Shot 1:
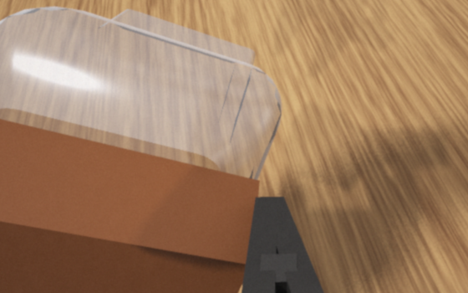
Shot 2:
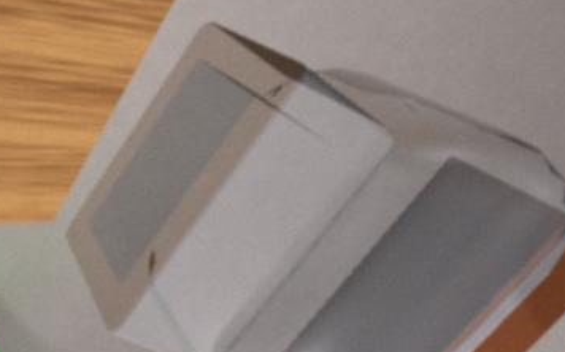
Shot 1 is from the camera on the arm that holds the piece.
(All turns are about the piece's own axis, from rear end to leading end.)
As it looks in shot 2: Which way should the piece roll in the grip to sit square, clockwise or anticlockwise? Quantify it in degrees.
18.8° clockwise
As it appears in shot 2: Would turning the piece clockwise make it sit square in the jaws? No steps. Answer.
yes
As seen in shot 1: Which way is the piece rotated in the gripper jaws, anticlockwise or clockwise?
clockwise
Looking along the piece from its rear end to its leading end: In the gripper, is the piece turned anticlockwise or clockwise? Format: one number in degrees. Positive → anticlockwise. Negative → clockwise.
-18.8
